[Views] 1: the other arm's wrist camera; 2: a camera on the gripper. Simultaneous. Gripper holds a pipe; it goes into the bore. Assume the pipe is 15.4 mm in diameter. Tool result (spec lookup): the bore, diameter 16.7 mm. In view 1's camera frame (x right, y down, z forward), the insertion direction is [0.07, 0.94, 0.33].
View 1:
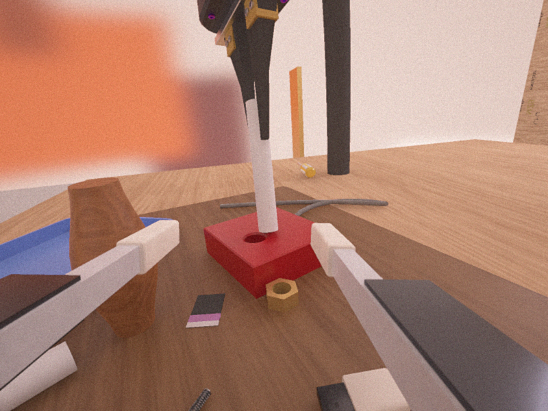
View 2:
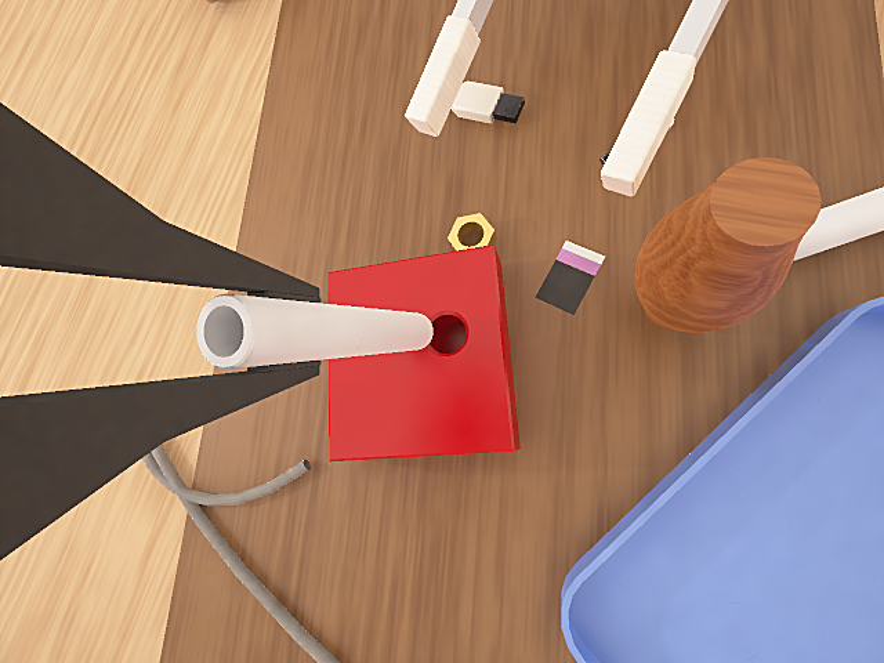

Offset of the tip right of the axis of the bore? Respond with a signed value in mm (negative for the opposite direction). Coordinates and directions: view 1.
11.2
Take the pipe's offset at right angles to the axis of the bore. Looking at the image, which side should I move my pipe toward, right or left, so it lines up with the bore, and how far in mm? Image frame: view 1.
Left, 11.2 mm
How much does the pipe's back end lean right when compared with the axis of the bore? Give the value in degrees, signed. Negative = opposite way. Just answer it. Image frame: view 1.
-0.6
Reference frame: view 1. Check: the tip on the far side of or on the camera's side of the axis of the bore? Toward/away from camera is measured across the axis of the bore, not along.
far side
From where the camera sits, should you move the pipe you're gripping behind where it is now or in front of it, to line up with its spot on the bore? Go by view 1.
In front
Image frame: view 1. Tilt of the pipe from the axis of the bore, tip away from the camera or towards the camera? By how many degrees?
12.8° towards
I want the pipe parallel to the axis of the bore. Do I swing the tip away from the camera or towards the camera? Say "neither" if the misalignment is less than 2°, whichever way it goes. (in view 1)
away
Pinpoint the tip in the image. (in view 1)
[268, 230]
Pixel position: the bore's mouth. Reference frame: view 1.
[254, 237]
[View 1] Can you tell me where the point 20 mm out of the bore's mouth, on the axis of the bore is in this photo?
[252, 213]
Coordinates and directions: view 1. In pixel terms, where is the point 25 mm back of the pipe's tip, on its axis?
[265, 199]
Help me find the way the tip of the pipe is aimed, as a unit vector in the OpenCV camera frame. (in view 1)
[0.10, 0.99, 0.11]
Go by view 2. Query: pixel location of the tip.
[415, 331]
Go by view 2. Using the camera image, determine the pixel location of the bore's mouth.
[445, 333]
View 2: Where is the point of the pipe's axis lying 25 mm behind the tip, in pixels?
[388, 331]
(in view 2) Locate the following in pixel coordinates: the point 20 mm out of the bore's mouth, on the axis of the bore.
[432, 322]
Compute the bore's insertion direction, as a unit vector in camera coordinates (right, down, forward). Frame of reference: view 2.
[0.26, 0.21, 0.94]
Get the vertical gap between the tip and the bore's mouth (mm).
2.8
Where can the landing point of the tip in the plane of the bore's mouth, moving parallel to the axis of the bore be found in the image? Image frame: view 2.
[417, 332]
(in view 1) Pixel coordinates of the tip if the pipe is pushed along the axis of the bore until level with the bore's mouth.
[268, 233]
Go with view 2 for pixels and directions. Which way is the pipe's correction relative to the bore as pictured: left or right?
Right
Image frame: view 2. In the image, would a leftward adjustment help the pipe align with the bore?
No
